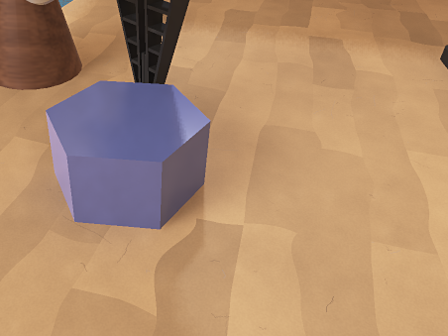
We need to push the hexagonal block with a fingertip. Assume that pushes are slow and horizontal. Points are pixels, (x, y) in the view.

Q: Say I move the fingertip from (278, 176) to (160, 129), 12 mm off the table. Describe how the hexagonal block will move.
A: It slides, and turns counterclockwise by about 20° (seen from above).
